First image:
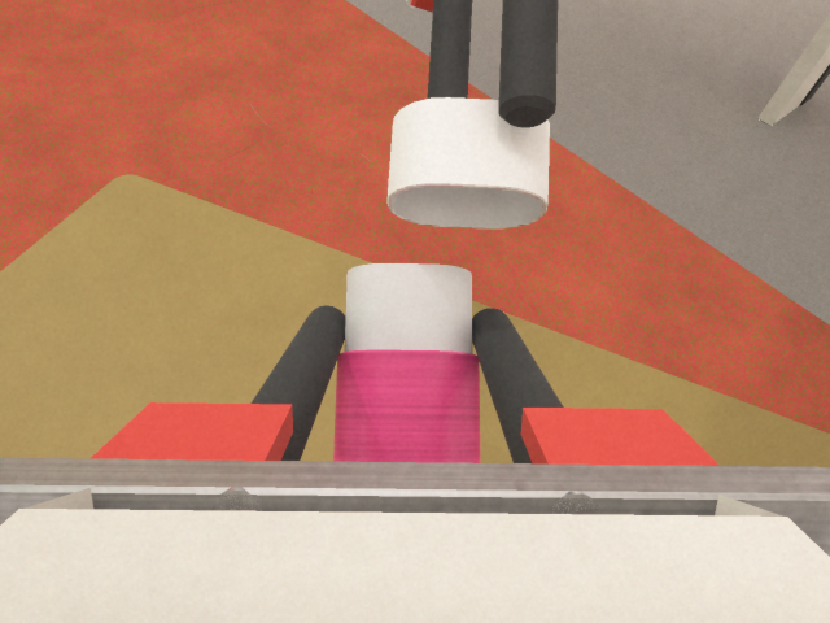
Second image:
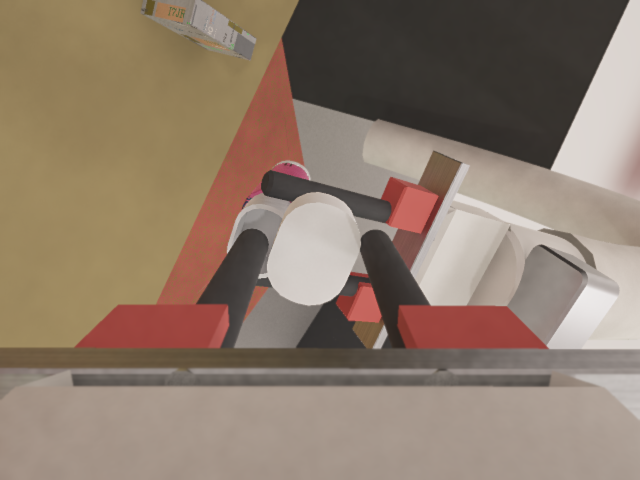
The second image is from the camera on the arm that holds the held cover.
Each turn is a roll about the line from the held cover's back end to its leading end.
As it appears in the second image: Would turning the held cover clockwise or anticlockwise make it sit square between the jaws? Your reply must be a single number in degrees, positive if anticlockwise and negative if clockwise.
22
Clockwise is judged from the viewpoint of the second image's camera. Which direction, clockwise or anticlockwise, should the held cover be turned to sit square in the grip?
anticlockwise
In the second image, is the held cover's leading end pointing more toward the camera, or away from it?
away
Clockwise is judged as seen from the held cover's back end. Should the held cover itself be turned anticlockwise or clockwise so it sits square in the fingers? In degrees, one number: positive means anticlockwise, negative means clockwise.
22
